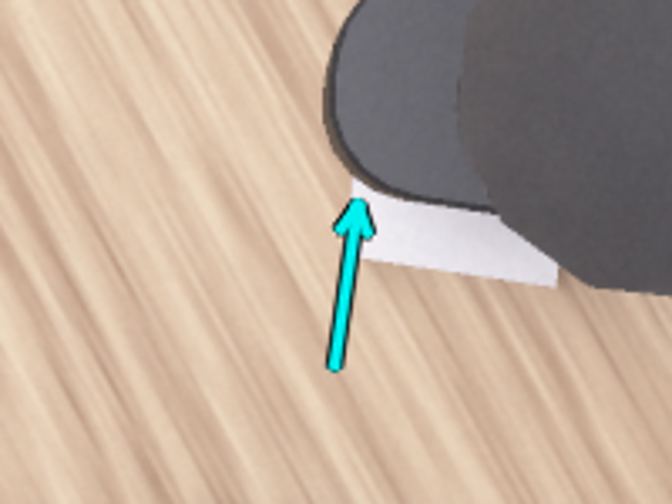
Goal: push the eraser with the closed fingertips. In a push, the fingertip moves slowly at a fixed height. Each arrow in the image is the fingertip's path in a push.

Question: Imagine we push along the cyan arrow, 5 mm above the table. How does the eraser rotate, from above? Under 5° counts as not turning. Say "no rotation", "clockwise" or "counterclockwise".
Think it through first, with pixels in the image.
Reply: The push goes from (334, 366) to (358, 204).
In the image, it goes mostly up.
The center of mass is at (453, 228).
The push's line passes left of the center of mass.
Pushing up, left of the center of mass, turns it clockwise.
Answer: clockwise
